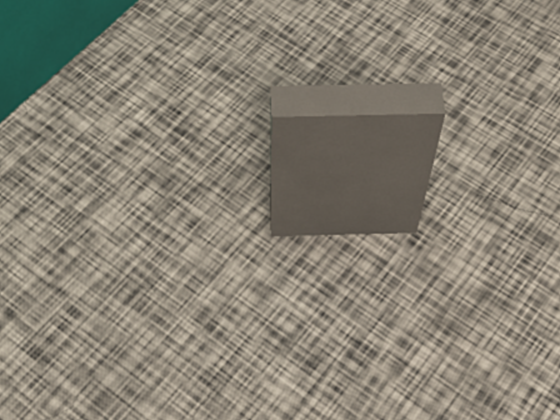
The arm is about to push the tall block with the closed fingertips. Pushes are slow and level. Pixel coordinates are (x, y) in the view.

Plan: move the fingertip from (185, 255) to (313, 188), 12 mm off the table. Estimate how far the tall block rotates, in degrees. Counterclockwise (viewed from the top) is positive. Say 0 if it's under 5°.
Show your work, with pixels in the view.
In the view, it goes mostly right.
The center of mass is at (349, 165). Projected to the push's height, it's at (344, 205).
The push's line passes above the center of mass.
Pushing right, above the center of mass, turns it clockwise.
Answer: -18
